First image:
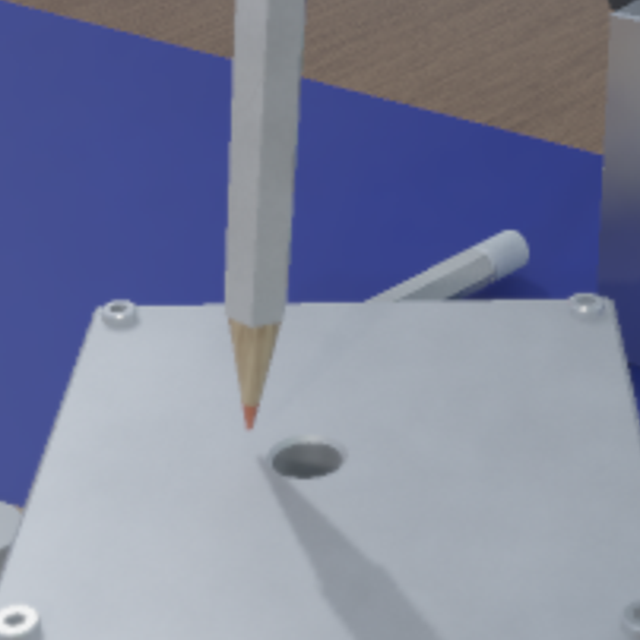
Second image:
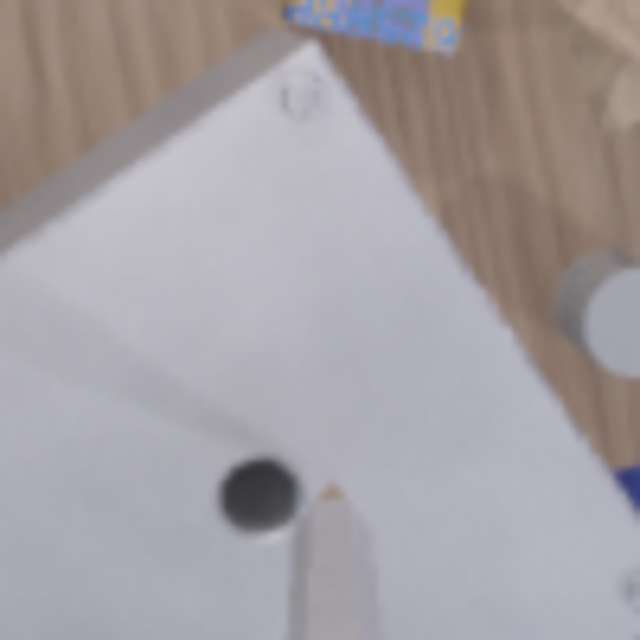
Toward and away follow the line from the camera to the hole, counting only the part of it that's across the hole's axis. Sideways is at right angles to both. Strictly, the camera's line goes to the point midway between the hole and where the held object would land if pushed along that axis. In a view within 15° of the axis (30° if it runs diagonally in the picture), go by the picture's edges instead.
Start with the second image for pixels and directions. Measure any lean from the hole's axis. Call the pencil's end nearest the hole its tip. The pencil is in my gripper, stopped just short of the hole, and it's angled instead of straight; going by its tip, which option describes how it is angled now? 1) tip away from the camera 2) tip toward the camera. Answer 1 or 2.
1

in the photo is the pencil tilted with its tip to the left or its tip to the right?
right

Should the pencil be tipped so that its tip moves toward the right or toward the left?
Its tip should move toward the left.

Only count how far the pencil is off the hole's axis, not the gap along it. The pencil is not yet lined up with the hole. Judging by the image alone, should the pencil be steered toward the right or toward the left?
Toward the left
